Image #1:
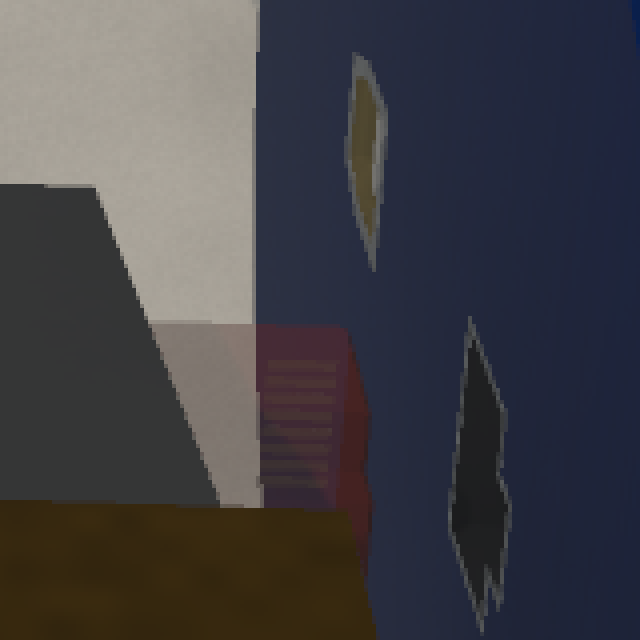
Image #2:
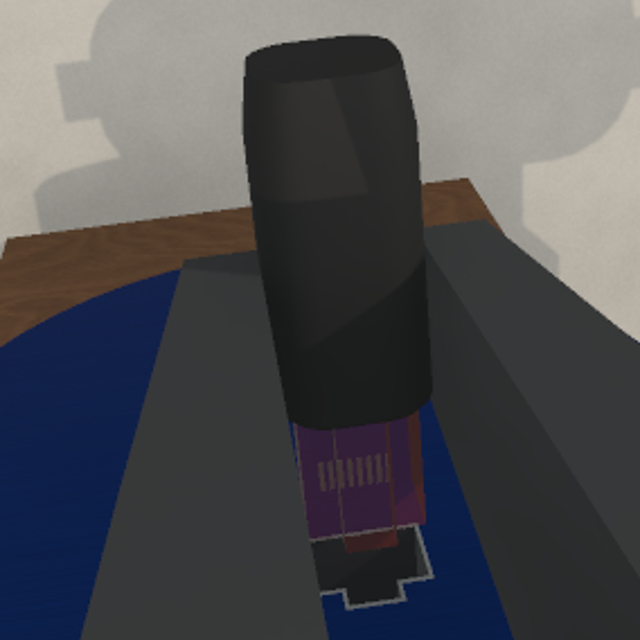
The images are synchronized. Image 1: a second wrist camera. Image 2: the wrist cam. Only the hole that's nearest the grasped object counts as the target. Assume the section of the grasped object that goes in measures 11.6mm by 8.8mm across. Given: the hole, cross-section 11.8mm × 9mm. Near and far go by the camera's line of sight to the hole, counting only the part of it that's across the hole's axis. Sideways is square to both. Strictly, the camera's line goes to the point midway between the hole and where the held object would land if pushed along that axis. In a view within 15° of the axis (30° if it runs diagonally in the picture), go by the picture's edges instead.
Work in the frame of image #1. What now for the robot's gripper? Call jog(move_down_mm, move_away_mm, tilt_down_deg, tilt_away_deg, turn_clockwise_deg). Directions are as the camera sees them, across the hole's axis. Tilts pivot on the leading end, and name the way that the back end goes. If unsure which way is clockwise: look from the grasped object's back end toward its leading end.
jog(0.1, 0.1, 1, -1, 0)
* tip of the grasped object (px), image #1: [352, 469]
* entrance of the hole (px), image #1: [476, 472]
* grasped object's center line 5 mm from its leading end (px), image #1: [251, 466]
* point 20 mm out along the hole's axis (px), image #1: [74, 466]
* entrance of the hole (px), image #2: [365, 559]
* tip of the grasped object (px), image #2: [362, 511]
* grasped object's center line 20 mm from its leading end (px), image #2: [347, 341]
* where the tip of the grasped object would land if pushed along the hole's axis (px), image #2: [366, 559]
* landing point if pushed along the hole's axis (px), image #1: [476, 471]
